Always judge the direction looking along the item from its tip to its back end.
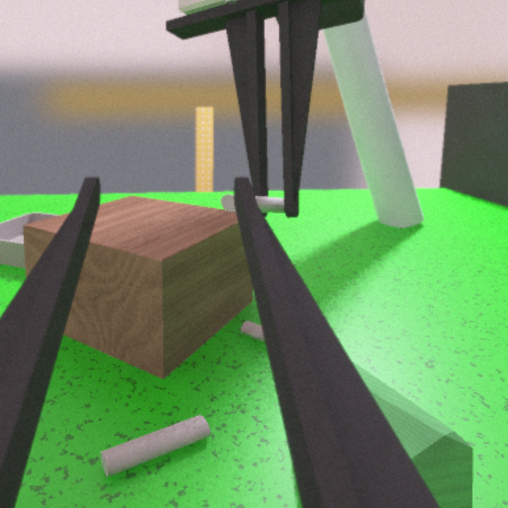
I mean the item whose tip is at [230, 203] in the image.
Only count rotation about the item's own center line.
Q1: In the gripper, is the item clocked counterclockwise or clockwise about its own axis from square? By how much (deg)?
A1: clockwise, 16.3°

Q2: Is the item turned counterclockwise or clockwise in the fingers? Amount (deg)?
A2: clockwise, 16.3°
